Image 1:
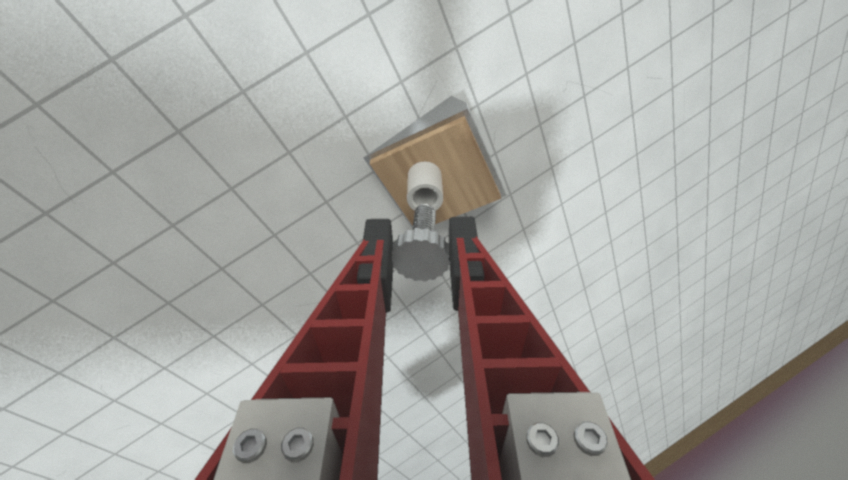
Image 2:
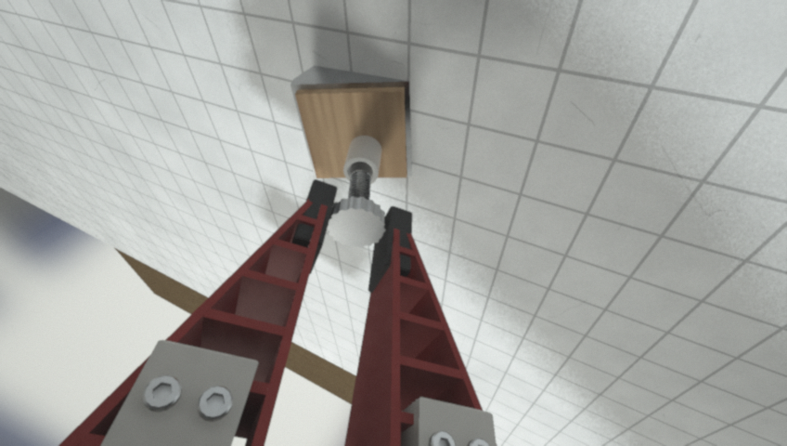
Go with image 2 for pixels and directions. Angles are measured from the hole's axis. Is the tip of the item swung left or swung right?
It's swung left.
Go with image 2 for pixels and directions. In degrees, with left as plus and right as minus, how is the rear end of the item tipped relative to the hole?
-4°
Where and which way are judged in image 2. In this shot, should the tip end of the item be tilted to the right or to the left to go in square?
It should be tilted to the right.
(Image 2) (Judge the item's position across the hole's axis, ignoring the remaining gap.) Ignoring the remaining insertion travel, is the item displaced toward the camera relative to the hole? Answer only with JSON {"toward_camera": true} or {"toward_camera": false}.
{"toward_camera": true}
